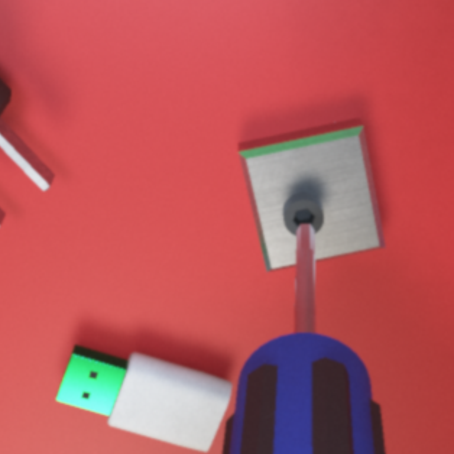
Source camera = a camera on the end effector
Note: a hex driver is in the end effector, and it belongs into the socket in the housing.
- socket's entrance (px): (303, 218)
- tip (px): (305, 230)
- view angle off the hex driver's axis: 25°
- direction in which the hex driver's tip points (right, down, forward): [0.01, -0.40, 0.92]
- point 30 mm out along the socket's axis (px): (315, 288)
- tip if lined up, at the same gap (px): (309, 254)
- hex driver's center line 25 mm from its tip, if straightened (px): (316, 295)
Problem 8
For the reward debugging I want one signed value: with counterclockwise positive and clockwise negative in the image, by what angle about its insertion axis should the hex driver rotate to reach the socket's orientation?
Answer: 11°
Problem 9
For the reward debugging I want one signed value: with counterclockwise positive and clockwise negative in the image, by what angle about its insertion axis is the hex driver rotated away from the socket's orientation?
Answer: -11°
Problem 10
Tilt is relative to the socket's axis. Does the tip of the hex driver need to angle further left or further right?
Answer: Further left
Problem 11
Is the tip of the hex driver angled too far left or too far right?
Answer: Too far right
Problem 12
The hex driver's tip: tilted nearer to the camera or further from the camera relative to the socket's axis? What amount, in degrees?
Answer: 1° nearer
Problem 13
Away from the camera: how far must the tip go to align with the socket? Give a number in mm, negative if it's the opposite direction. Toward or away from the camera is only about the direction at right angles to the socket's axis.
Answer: 4.8
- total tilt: 4°
